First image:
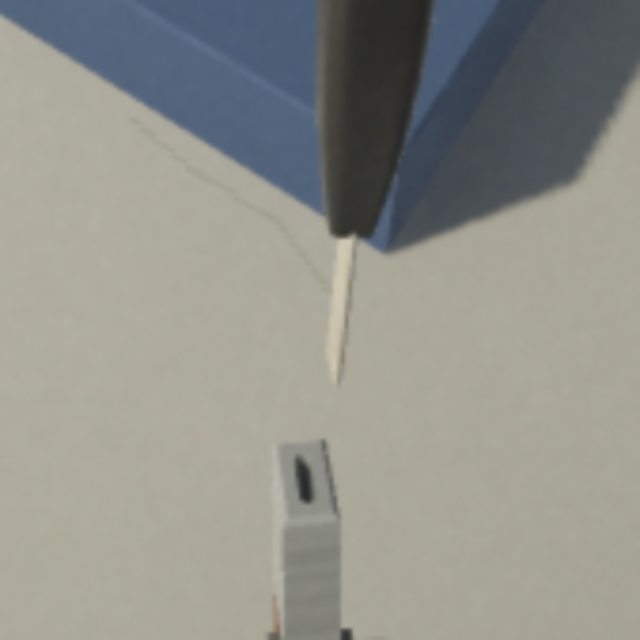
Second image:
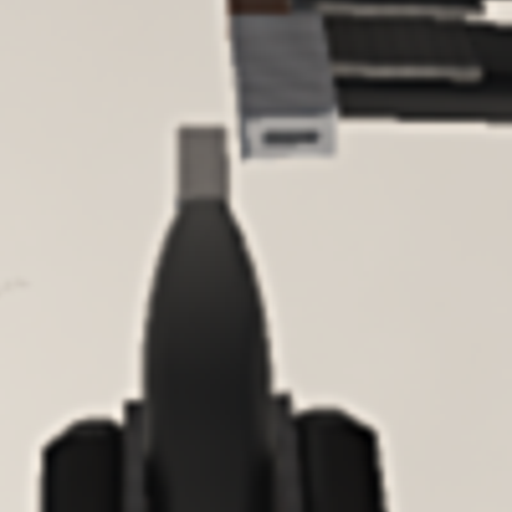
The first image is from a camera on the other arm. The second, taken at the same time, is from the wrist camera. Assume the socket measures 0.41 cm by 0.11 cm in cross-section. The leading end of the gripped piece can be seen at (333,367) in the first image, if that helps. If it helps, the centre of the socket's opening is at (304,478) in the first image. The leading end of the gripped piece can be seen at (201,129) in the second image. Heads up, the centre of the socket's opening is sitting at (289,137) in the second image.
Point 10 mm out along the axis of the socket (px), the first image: (303,363)
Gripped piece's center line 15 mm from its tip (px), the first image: (353,187)
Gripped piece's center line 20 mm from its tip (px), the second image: (205,288)
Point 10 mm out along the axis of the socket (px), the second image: (301,223)
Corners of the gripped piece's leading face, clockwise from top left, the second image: (176,126), (227,124), (227,133), (176,134)
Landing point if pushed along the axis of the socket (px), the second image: (199,103)
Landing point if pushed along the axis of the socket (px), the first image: (333,402)

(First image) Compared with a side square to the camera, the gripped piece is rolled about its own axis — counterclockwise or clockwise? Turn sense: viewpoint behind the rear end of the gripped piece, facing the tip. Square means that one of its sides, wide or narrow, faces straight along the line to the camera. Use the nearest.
Counterclockwise

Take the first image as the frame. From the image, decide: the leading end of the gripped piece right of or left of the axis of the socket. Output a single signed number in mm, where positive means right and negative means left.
2.0

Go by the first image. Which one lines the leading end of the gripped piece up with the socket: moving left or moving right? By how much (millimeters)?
2.0 mm left

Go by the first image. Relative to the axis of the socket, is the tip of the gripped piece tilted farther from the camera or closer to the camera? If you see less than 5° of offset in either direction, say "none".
none

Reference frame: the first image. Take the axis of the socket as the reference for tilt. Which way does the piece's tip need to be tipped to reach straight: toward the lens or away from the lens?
Away from the lens, by 2°.

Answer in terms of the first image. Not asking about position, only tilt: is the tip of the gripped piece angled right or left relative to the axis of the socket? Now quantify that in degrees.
5° left

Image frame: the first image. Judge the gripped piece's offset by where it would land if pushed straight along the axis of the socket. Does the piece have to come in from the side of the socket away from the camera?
Yes

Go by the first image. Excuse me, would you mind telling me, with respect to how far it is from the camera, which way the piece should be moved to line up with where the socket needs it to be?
Nearer the camera

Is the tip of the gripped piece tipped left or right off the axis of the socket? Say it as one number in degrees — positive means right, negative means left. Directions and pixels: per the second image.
1
